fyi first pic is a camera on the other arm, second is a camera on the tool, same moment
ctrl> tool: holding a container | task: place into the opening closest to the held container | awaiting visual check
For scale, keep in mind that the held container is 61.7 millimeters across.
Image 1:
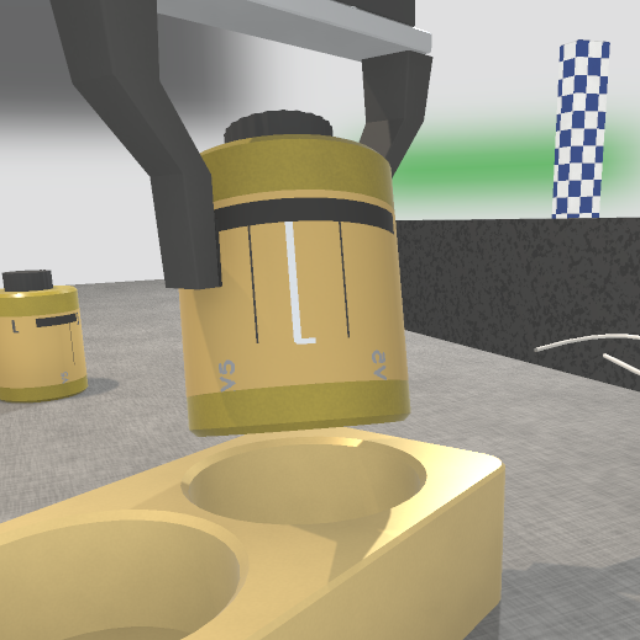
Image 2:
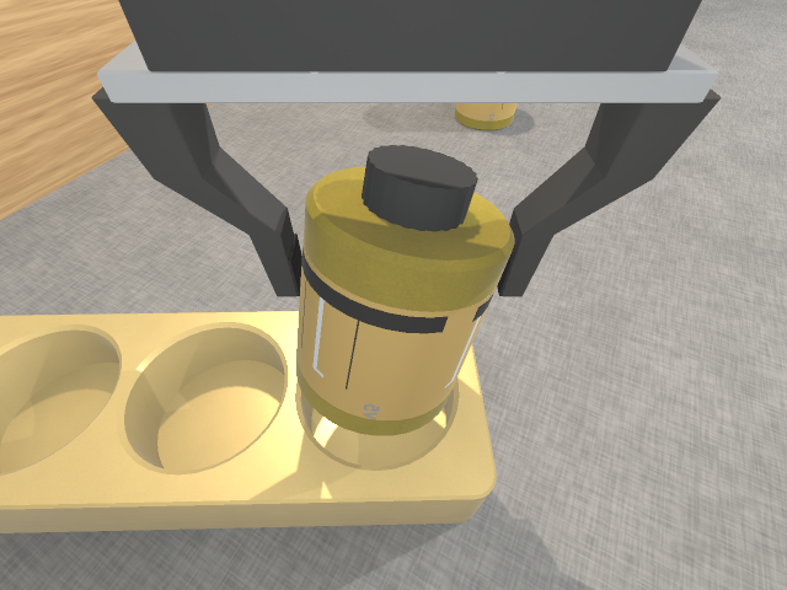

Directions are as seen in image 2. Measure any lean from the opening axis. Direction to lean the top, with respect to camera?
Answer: Toward the camera.
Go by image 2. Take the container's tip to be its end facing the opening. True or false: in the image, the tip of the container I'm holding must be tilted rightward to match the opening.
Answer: True
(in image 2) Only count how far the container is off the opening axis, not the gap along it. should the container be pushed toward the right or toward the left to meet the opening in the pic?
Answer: toward the right
